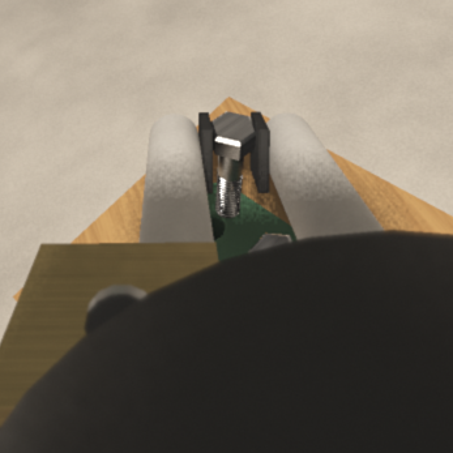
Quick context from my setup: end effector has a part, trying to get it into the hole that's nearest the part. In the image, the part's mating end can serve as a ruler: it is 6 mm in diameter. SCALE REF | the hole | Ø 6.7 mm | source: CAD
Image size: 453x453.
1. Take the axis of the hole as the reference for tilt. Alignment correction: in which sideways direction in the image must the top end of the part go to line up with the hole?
Left

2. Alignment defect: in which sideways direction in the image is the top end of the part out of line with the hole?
Right

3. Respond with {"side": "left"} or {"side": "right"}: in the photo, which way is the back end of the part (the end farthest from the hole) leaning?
{"side": "right"}

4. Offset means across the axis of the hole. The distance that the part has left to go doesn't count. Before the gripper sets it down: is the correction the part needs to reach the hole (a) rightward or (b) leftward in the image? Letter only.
b
